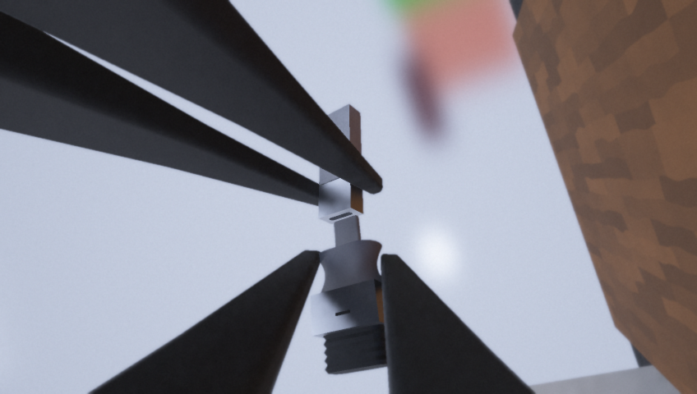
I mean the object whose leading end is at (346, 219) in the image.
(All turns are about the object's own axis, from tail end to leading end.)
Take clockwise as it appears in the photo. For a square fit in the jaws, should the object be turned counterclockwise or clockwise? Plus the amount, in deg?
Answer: clockwise, 29°
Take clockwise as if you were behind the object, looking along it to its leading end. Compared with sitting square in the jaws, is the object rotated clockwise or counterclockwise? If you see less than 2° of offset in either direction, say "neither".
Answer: counterclockwise
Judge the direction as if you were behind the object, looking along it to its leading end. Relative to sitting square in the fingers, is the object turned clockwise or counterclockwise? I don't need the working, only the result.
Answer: counterclockwise
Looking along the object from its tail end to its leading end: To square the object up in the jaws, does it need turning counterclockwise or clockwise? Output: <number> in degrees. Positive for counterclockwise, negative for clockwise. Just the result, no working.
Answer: -29
